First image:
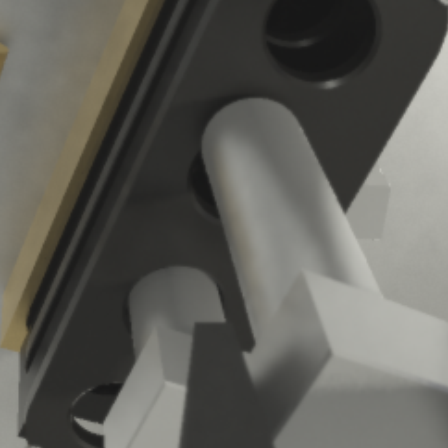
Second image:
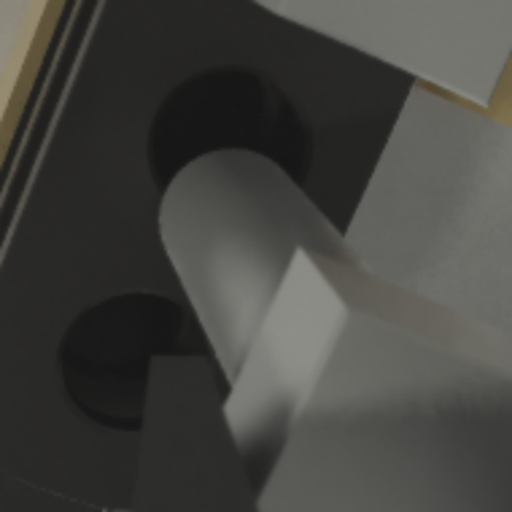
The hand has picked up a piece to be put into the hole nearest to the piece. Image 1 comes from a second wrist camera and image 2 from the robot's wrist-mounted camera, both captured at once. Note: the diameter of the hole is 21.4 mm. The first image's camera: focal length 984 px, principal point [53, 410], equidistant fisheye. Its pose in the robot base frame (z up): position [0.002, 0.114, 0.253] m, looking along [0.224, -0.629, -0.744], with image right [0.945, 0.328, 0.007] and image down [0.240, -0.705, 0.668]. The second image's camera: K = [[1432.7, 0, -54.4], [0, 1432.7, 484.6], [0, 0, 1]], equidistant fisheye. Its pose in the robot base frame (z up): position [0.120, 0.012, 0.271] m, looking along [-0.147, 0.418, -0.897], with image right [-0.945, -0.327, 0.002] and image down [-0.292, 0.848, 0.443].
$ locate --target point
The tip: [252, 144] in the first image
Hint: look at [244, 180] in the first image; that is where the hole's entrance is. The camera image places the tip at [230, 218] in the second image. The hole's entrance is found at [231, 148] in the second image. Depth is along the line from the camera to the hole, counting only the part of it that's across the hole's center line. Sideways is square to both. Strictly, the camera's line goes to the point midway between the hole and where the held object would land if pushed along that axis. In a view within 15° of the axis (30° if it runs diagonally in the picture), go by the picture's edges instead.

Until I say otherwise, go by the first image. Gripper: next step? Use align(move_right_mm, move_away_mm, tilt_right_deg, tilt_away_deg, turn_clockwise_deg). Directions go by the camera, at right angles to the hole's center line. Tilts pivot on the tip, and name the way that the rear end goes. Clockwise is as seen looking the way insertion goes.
align(-3.8, 8.5, 0, 0, 0)
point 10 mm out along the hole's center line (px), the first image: [253, 205]
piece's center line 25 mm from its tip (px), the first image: [278, 210]
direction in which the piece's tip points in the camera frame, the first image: [-0.01, -0.67, 0.74]
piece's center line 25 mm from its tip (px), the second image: [268, 275]
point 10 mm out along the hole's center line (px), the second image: [245, 165]
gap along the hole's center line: 2.8 mm
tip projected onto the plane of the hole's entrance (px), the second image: [226, 213]
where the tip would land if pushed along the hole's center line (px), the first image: [249, 138]
